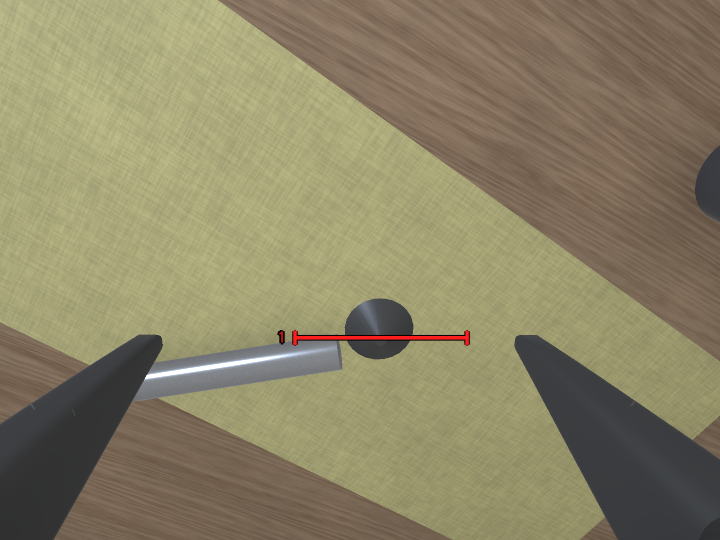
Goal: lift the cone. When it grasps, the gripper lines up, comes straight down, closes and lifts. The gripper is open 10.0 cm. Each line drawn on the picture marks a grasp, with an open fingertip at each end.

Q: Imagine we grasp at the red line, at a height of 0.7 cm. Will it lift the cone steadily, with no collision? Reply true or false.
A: false
